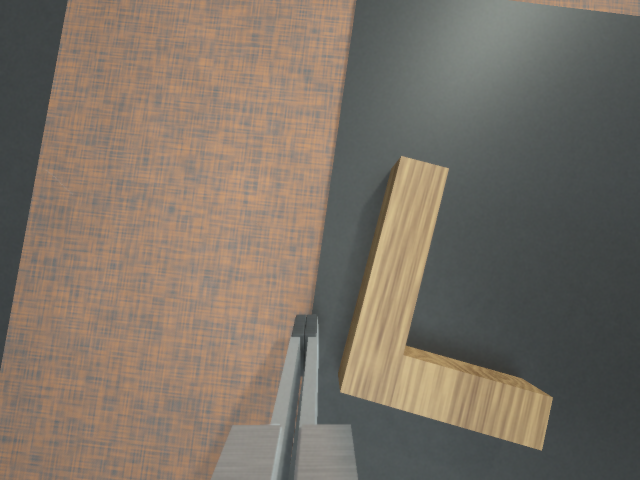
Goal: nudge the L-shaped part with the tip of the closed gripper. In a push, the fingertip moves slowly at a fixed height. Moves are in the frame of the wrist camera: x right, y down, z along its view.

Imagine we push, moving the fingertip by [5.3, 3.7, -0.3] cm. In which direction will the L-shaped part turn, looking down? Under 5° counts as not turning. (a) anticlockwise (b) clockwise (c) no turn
a

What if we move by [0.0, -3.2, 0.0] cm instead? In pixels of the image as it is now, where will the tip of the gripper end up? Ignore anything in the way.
[307, 281]

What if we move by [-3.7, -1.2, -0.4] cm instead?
[245, 315]

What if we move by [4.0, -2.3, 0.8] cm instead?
[368, 292]
